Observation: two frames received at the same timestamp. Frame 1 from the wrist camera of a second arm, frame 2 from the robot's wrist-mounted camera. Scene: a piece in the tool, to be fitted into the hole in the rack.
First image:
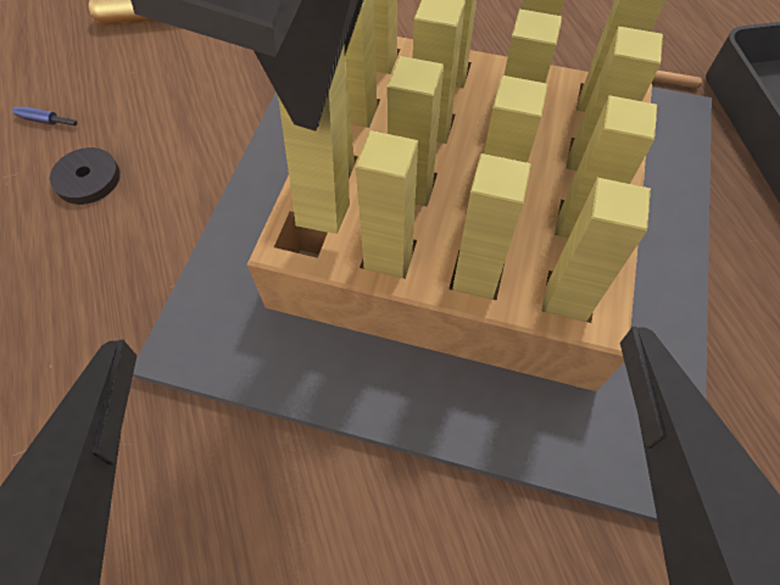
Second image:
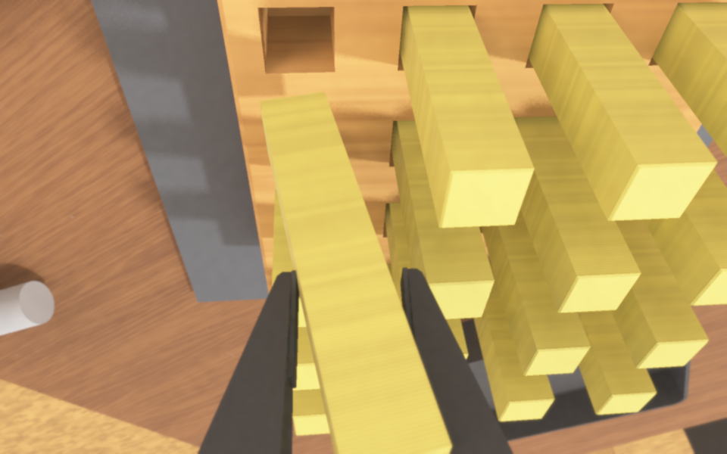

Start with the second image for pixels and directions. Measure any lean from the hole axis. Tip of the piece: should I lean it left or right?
Right.

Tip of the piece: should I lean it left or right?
Right.

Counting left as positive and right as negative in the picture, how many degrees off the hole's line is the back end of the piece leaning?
-10°

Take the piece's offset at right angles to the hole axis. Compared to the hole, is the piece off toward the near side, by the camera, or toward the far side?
Toward the far side, 11.1 mm.

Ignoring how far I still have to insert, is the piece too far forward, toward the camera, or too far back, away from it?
It's too far back.

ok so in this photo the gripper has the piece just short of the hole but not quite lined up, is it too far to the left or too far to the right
too far to the left

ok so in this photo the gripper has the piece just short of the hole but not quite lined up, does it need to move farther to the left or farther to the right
farther to the right

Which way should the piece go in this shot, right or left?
It should go right.
